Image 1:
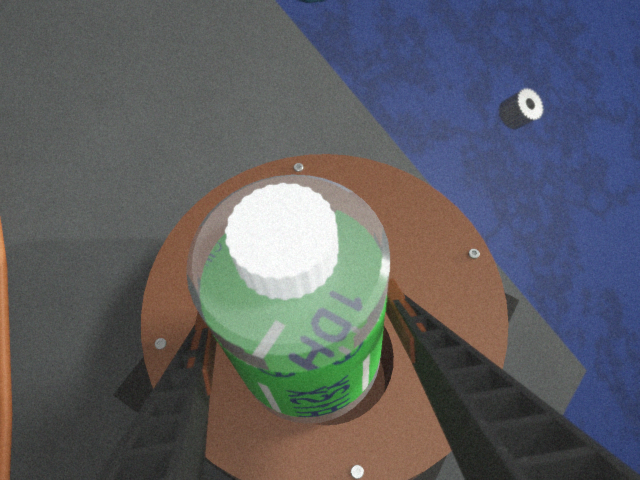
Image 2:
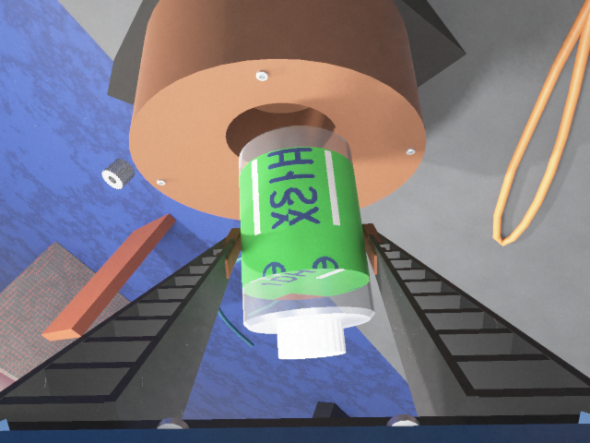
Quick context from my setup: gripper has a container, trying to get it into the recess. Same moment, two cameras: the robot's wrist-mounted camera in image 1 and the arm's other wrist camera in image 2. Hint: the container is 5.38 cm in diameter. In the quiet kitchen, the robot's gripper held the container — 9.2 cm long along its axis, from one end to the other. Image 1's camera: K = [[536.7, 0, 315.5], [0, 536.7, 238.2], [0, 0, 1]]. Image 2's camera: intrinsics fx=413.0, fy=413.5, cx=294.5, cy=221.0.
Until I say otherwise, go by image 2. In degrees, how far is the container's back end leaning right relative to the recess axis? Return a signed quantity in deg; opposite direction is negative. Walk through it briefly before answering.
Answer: Leading end at (294, 156)
50 mm back along its center line: (303, 254)
If it were straight, that would be at (297, 254)
The difference has a component of 5.7 px right
At about 2.29 px/mm, that's 5.7 / 2.29 = 2.5 mm
Its back end leans asin(2.5 / 50) = 3° that way, so its leading end points left
Final answer: 3
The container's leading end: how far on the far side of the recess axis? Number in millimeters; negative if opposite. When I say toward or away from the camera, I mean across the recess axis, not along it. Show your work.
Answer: Image 2: leading end at (294, 156), recess at (281, 139)
Image 1: leading end at (310, 353), recess at (325, 354)
Let g be the gap along the axis, d the offset away from image 2's camera, and s the offset to the right in image 2
s ≈ 6.1 mm
In image 2 it looks 7.7 mm out along the axis: 0.82 g + 0.57 d - 0.01 s = 7.7
In image 1 it looks 0.7 mm out along the axis: 0.3 g + 0.95 d - 0.1 s = 0.7
Solving: g = 10.9 mm, d = -2.1 mm
Final answer: -2.1
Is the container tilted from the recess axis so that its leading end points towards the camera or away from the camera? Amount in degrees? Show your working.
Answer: If it were straight, the container would be seen about 57° from end-on
It's seen about 59° from end-on
Its back end leans 59 - 57 = 2° away from the camera, so its leading end points towards the camera
Final answer: towards, 2°
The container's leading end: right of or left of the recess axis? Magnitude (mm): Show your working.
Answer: Leading end at (294, 156), recess at (281, 139)
Gap along the axis ≈ 10.9 mm
Pushed straight in, it lands at (294, 137)
Its miss has a component of 12.3 px right
Scale that way ≈ 2.02 px/mm
Offset = 12.3 / 2.02 = 6.1 mm
Final answer: right, 6.1 mm
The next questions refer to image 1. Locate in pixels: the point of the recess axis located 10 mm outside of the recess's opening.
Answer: (325, 347)
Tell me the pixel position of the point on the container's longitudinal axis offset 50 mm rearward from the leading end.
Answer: (297, 300)
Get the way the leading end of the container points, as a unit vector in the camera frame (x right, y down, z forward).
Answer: [0.07, 0.51, 0.86]
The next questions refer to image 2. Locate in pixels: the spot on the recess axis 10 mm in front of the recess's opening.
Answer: (282, 157)
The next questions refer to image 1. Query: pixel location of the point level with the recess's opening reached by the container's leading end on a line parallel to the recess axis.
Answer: (311, 361)
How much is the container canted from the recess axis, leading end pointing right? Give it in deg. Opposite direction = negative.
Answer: 3
